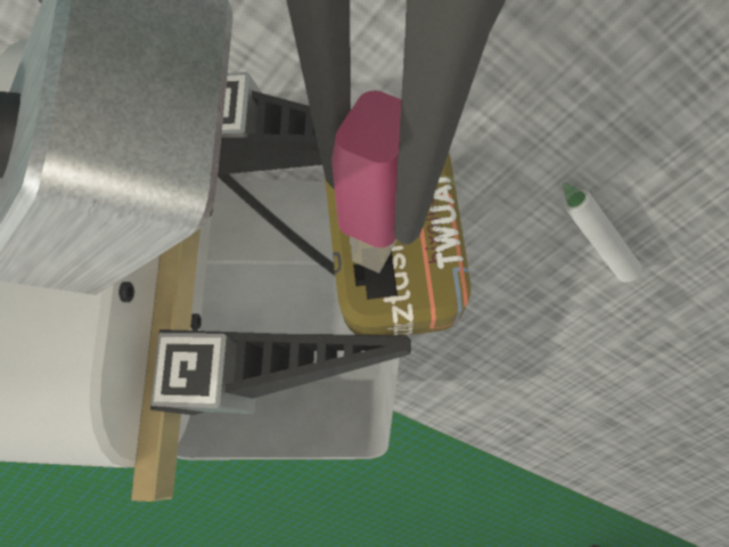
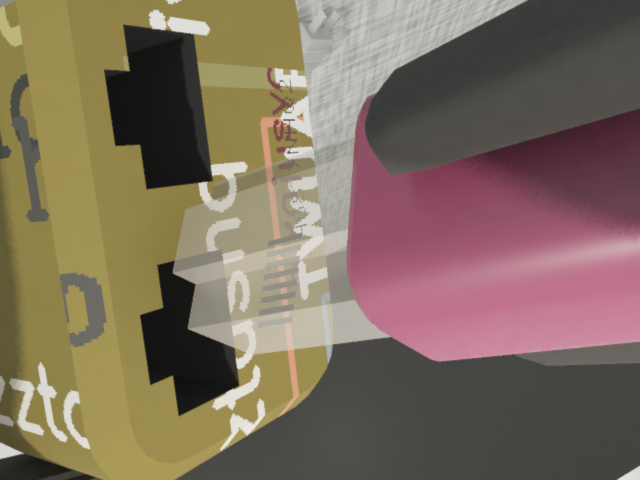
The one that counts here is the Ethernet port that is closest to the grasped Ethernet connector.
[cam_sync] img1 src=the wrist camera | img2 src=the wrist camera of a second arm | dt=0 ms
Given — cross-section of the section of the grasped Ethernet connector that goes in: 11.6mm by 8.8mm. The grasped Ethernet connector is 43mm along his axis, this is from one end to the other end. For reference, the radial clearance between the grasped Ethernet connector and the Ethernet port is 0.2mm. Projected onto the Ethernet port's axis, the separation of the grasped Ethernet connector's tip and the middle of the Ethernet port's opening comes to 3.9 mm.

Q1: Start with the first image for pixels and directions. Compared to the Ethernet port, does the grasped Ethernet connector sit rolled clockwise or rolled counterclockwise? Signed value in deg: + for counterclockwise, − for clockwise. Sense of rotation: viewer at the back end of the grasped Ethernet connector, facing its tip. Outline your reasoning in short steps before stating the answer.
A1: Across its tip, its midline runs from [359, 238] to [395, 254]
Matched to the Ethernet port, that would run from [357, 248] to [397, 244]
So it's rolled about 33° clockwise
So: -33
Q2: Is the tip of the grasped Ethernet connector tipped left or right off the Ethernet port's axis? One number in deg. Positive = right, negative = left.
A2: -2
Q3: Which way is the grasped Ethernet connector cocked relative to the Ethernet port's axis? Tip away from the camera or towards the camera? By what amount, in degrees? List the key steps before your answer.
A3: If it were straight, the grasped Ethernet connector would be seen about 18° from end-on
It's seen about 28° from end-on
Its back end leans 28 - 18 = 10° away from the camera, so its tip points towards the camera
So: Towards, 10 degrees
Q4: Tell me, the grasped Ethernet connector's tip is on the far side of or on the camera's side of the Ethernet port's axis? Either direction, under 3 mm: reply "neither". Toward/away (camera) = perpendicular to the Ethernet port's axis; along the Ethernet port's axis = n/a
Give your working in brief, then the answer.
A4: The first image: tip at [377, 246], Ethernet port at [379, 272]
The second image: tip at [230, 269], Ethernet port at [201, 329]
Let g be the gap along the axis, d the offset away from the first image's camera, and s the offset to the right in the first image
s ≈ 0.1 mm
In the first image it looks 5.8 mm out along the axis: 0.27 g + 0.96 d = 5.8
In the second image it looks 1.7 mm out along the axis: 0.69 g - 0.21 d + 0.69 s = 1.7
Solving: g = 3.9 mm, d = 5.0 mm
So: Far side
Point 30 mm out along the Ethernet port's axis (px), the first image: [375, 228]
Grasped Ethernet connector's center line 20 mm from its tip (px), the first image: [377, 198]
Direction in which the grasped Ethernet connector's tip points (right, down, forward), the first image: [0.02, 0.43, 0.90]
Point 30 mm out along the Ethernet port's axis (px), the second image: [596, 364]
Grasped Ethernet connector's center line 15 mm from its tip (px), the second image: [402, 228]
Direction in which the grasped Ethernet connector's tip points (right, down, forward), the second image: [-0.80, 0.20, 0.56]
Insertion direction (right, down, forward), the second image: [-0.81, 0.02, 0.59]
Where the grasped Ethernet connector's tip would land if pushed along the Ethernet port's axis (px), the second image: [195, 269]
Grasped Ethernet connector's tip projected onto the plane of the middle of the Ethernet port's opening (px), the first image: [377, 251]
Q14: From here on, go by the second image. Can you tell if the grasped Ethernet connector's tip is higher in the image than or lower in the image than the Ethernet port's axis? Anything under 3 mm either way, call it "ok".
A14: Higher
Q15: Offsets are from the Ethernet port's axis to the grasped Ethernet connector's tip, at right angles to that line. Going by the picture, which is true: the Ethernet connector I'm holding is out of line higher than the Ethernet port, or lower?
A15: higher
